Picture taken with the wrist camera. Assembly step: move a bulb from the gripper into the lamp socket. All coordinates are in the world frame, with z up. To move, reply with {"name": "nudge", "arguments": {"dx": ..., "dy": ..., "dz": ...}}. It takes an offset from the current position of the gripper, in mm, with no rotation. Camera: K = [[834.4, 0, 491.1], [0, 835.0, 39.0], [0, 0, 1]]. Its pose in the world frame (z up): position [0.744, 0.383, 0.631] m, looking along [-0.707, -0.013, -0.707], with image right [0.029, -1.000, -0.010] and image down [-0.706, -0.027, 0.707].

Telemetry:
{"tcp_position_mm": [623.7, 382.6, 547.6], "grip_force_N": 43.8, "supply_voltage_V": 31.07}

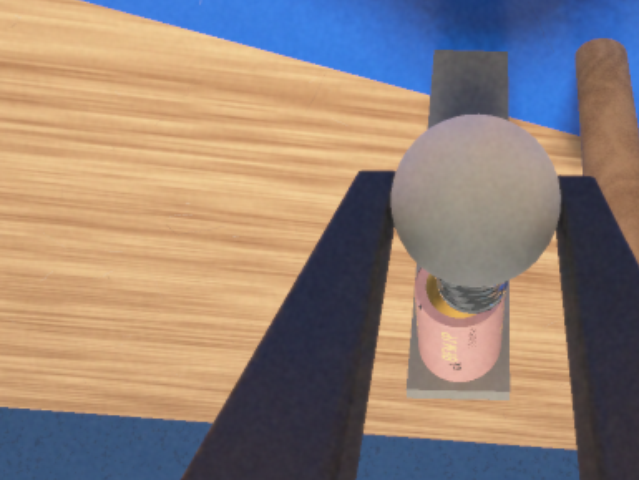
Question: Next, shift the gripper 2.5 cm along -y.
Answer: {"name": "nudge", "arguments": {"dx": 0.0, "dy": -25.0, "dz": 0.0}}

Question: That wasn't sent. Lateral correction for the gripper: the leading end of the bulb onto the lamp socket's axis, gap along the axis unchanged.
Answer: {"name": "nudge", "arguments": {"dx": 0.0, "dy": 2.7, "dz": -12.6}}
